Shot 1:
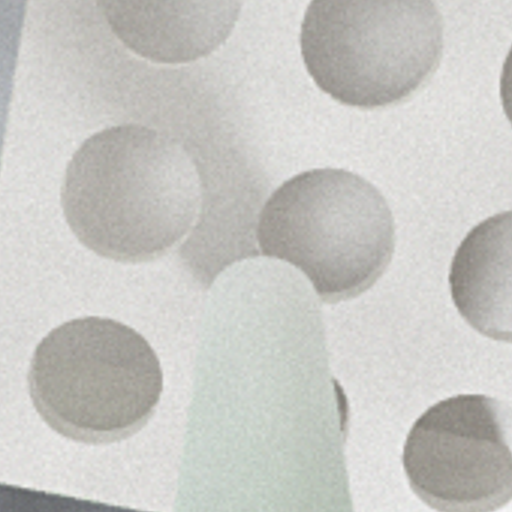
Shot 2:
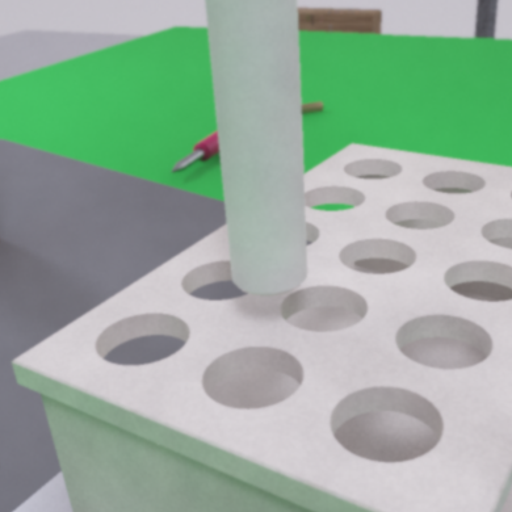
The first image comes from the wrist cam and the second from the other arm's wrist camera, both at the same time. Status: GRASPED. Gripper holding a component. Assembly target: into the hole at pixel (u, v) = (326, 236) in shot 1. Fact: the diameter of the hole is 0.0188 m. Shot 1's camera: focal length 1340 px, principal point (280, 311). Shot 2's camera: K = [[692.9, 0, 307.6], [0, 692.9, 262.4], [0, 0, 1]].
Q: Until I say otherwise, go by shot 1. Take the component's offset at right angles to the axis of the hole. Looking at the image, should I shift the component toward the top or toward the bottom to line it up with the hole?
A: Shift it toward the top of the image.
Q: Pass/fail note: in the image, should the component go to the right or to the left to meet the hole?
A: To the right
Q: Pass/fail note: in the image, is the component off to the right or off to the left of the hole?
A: Off to the left
